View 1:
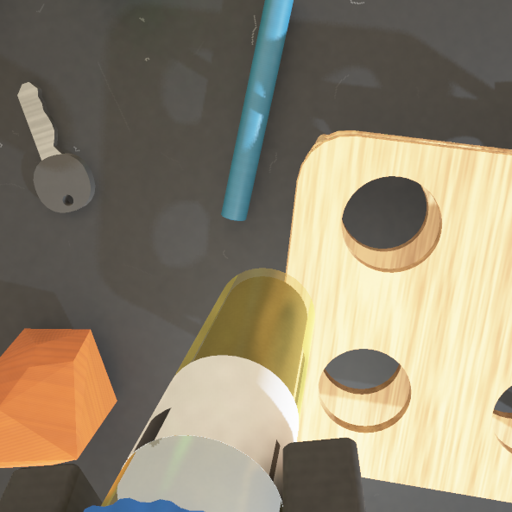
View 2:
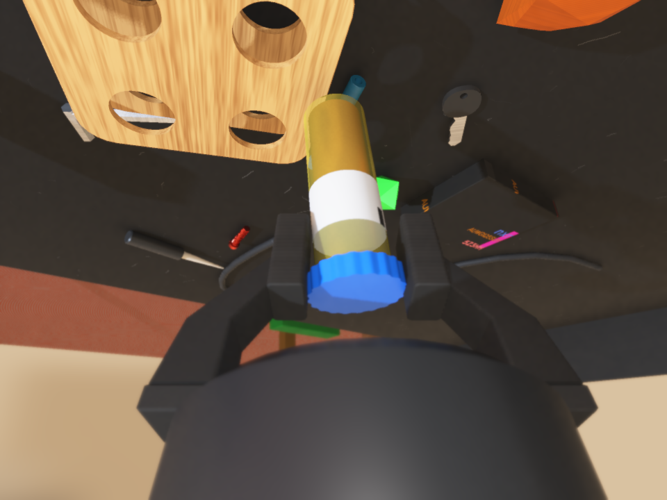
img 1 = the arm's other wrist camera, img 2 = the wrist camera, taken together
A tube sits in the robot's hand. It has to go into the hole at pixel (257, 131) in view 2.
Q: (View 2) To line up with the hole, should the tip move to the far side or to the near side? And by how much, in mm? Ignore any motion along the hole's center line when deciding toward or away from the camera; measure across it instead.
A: Far side, 20.0 mm
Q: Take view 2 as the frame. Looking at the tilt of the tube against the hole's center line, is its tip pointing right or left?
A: Left
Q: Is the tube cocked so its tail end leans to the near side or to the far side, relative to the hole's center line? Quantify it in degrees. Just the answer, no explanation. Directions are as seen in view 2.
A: Near side, 5°
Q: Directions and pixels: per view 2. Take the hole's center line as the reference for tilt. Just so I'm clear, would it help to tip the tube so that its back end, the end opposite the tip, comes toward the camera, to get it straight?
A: No
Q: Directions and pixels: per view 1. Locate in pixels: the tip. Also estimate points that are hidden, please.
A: [266, 311]
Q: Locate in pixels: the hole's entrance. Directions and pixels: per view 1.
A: [391, 225]
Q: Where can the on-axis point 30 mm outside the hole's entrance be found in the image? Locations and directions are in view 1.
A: [407, 259]
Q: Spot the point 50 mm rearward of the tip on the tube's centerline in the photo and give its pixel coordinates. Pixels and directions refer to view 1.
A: [216, 457]
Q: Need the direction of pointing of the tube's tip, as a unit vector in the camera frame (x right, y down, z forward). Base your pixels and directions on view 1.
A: [0.13, -0.28, 0.95]
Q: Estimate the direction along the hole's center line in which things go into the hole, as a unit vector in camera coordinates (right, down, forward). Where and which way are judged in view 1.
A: [0.10, -0.19, 0.98]
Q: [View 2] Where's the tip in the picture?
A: [333, 117]
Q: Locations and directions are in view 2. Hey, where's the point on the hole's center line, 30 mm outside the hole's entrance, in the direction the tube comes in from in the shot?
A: [255, 185]
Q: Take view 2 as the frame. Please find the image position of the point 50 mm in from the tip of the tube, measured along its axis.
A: [346, 216]
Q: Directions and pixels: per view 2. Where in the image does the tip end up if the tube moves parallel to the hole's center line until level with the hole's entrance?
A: [333, 101]
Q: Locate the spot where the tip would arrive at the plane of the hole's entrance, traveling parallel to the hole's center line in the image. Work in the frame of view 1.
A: [271, 298]
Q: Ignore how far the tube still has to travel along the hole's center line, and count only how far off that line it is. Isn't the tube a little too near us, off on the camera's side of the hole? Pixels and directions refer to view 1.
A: No
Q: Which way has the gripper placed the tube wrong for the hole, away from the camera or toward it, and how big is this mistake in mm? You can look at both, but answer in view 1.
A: Away from the camera, 22.2 mm.
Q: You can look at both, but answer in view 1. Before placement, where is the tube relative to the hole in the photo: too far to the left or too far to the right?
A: It's too far to the left.
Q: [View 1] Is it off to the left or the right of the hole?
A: left
